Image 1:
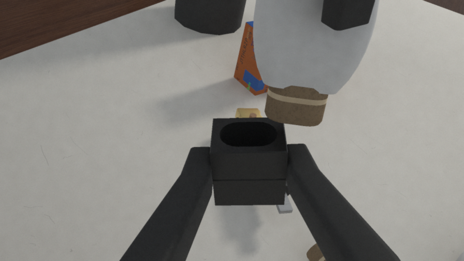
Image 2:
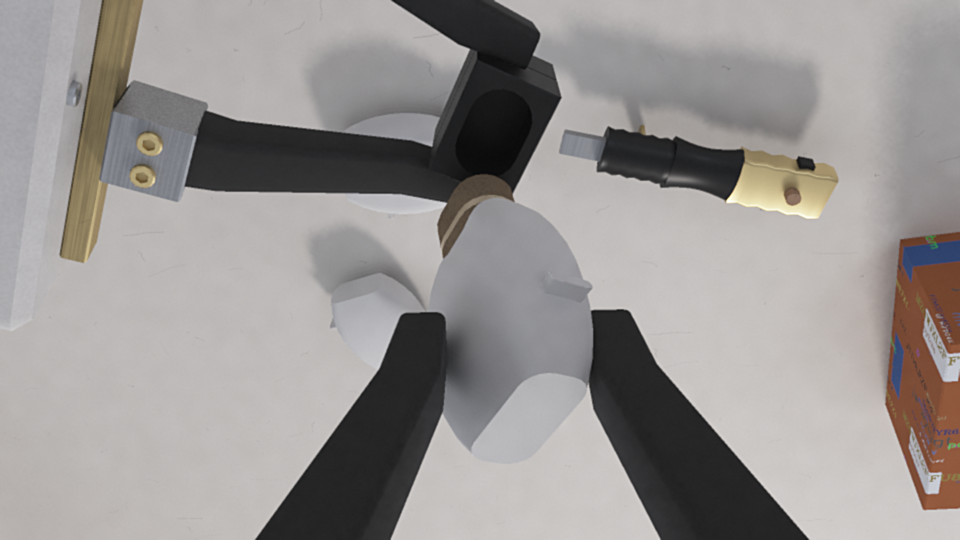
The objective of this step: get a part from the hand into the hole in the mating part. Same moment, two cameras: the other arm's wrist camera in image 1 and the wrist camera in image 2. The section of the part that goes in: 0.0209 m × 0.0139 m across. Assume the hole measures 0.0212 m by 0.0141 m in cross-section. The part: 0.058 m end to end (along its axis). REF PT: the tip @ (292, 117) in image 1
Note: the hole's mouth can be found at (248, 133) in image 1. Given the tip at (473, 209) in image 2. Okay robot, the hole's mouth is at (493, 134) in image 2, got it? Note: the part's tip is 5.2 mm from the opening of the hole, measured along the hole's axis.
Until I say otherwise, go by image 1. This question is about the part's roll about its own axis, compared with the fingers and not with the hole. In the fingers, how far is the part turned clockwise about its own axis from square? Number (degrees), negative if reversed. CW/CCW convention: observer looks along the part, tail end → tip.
29
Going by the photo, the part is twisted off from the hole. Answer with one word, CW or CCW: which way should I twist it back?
CCW
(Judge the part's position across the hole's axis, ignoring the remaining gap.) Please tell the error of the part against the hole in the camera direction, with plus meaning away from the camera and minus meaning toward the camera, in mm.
+3.7 mm
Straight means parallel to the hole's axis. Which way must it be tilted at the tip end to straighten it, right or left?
right
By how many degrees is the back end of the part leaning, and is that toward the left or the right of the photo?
8°, toward the right.
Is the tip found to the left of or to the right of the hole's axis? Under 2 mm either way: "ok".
right
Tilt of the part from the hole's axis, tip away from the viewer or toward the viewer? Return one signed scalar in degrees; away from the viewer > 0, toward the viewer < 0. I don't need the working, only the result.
-16
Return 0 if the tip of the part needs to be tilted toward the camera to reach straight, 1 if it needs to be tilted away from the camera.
1
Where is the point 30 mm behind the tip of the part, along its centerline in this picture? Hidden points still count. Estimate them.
(309, 33)
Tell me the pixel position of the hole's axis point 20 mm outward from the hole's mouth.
(247, 87)
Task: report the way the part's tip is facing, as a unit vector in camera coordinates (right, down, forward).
[-0.12, 0.90, 0.41]
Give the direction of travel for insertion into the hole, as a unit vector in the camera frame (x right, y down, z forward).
[0.04, 0.77, 0.64]
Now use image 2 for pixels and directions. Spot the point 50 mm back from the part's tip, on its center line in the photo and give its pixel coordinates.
(518, 383)
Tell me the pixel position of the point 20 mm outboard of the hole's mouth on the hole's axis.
(494, 169)
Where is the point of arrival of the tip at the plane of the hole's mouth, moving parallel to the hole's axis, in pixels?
(474, 200)
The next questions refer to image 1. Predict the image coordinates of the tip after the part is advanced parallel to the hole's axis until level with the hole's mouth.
(291, 128)
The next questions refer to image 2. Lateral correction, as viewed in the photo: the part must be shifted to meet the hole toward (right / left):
Right
